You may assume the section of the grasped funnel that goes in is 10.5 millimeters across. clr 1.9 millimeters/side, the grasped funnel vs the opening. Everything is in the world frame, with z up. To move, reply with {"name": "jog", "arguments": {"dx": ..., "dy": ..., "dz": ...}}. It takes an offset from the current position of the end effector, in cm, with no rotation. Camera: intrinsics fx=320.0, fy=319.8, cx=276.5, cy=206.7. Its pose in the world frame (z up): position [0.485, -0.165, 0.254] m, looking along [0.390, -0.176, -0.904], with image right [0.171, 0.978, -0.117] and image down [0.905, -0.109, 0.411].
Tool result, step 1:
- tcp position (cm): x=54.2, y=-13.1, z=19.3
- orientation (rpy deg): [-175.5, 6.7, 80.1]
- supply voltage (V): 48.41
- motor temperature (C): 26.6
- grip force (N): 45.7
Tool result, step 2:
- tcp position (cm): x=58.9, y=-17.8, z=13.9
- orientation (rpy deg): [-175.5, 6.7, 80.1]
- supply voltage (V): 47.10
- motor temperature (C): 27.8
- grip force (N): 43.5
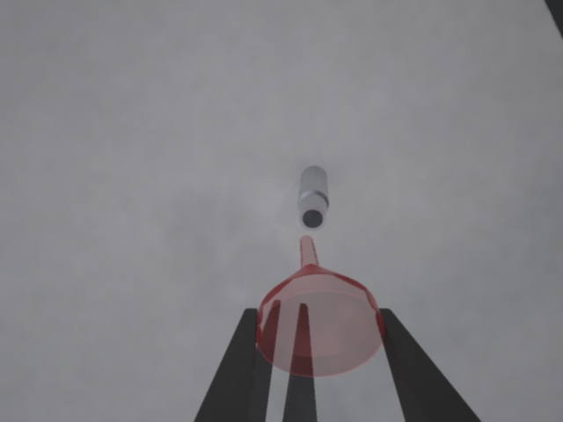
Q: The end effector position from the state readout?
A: x=58.9, y=-17.8, z=13.9
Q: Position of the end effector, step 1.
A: x=54.2, y=-13.1, z=19.3
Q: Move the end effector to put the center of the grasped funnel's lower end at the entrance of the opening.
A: {"name": "jog", "arguments": {"dx": -0.2, "dy": 0.4, "dz": -2.6}}
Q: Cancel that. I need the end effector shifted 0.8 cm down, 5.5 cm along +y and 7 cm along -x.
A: {"name": "jog", "arguments": {"dx": -7.0, "dy": 5.5, "dz": -0.8}}
